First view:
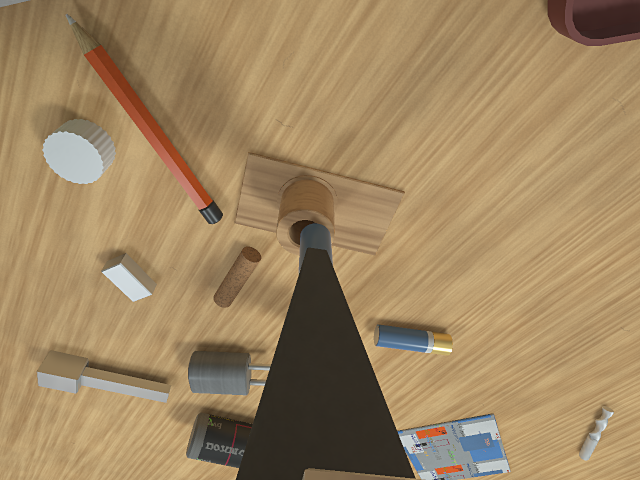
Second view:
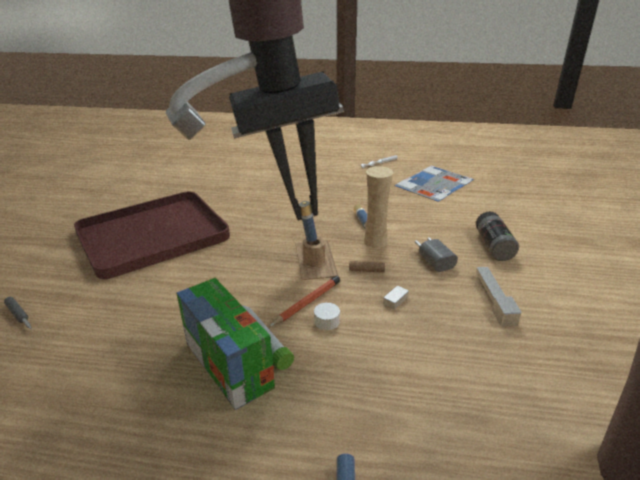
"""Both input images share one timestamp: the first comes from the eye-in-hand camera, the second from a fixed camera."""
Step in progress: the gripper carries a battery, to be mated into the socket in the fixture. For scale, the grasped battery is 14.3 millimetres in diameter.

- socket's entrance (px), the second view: [313, 241]
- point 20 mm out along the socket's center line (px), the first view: [303, 261]
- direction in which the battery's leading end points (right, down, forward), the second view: [0.16, 0.82, 0.55]
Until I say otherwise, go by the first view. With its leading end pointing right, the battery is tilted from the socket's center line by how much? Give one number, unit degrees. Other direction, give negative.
-1
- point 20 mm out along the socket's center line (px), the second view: [313, 227]
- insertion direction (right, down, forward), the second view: [0.01, 0.85, 0.53]
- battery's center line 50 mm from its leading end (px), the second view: [304, 203]
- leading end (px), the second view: [311, 238]
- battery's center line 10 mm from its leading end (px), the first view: [315, 247]
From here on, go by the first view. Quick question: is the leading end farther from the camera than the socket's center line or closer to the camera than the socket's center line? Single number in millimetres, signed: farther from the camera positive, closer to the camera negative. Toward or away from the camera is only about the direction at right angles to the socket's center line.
-0.7
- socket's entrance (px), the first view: [305, 234]
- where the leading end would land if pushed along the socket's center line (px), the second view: [311, 240]
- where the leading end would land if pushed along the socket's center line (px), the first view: [315, 233]
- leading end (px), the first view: [315, 236]
